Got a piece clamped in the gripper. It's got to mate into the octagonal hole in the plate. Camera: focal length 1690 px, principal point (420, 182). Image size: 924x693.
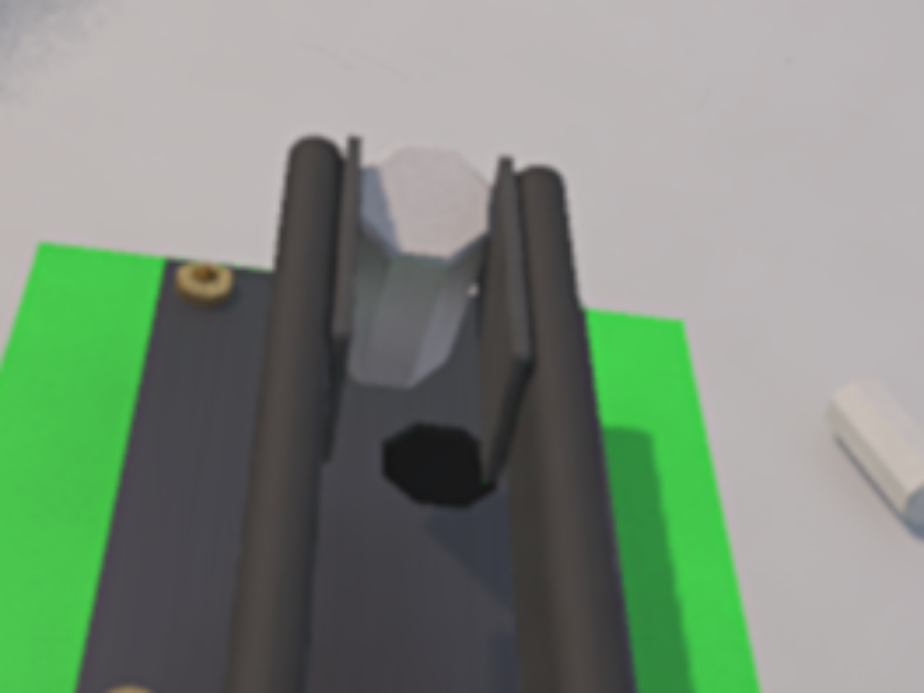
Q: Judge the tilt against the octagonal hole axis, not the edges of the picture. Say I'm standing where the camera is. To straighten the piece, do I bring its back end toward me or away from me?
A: Away
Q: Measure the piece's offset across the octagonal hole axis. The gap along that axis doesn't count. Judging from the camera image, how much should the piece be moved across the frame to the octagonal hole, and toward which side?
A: 8 mm toward the right
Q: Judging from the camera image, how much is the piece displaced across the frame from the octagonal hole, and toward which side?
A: 8 mm toward the left
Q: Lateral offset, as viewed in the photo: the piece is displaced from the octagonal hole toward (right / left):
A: Left
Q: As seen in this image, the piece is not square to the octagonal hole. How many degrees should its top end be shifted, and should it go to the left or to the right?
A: 3 degrees, to the left
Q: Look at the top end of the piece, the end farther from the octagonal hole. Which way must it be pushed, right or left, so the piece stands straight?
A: Left
